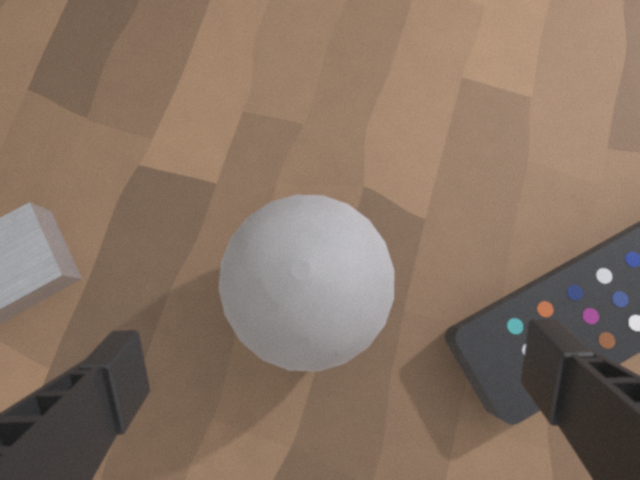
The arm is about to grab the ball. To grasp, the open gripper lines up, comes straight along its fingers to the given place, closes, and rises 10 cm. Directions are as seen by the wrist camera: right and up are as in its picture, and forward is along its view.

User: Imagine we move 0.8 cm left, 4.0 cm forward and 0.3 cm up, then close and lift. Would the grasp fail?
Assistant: Yes

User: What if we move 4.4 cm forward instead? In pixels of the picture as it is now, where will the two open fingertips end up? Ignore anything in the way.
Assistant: (196, 326) and (463, 319)

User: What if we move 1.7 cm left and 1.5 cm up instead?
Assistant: (79, 303) and (456, 293)

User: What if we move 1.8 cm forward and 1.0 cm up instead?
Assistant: (171, 311) and (493, 302)

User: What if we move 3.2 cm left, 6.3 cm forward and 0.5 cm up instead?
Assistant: (133, 305) and (370, 299)

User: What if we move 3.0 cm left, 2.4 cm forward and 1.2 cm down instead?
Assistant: (84, 377) and (391, 370)

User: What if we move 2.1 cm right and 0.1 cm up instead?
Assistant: (225, 359) and (605, 350)

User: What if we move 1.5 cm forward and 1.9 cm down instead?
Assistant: (166, 410) and (498, 402)
